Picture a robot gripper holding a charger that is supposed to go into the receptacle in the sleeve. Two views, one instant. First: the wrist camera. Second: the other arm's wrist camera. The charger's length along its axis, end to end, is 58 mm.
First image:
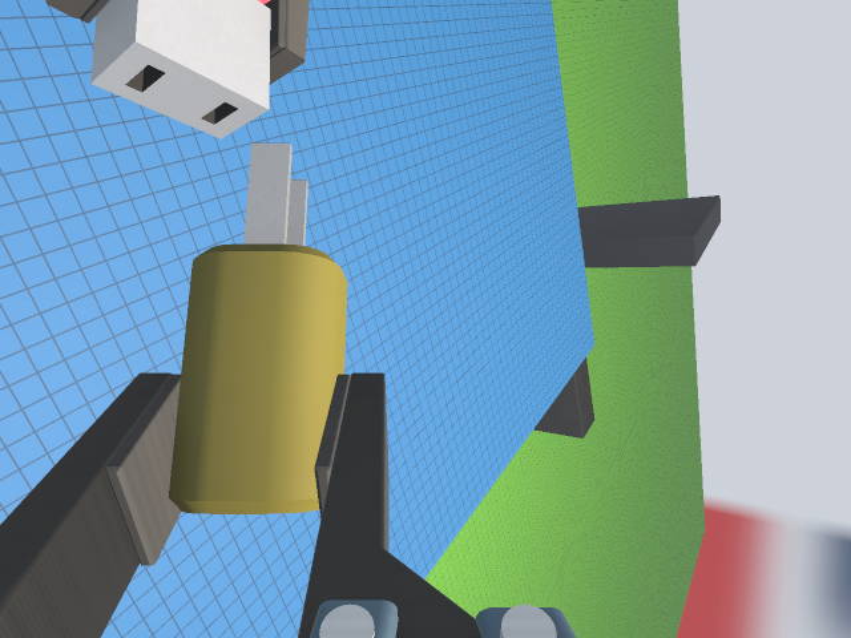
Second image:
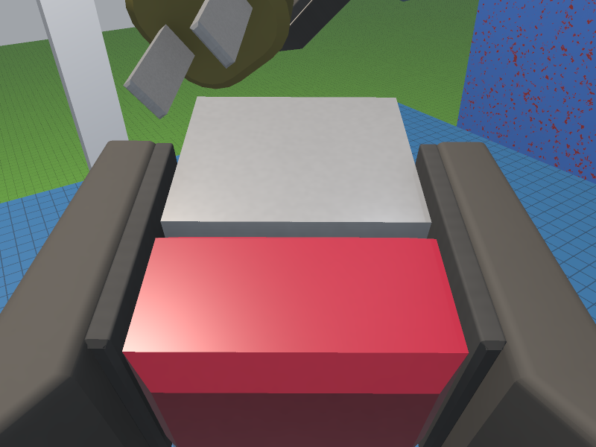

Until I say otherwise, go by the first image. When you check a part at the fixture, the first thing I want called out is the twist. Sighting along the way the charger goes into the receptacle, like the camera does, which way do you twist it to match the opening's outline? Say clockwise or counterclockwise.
counterclockwise

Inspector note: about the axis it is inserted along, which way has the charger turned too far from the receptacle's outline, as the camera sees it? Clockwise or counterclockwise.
clockwise

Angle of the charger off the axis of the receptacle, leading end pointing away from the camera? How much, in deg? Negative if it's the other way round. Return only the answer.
1

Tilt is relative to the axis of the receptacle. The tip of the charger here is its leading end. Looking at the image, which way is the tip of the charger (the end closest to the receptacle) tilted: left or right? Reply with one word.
right

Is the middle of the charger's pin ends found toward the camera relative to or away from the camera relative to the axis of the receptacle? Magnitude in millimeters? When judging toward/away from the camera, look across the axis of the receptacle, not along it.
Away, 3.5 mm
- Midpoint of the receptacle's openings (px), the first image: [184, 97]
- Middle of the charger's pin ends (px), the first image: [282, 163]
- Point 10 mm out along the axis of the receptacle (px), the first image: [181, 153]
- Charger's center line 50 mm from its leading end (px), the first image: [262, 455]
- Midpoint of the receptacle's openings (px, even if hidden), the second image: [296, 149]
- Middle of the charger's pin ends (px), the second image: [176, 75]
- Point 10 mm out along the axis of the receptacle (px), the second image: [296, 106]
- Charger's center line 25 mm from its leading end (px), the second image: [213, 3]
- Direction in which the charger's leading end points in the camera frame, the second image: [-0.06, 0.70, -0.71]
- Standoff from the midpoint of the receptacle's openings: 7.9 mm
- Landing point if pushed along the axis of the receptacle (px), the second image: [164, 108]
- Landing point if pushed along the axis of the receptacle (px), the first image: [282, 122]
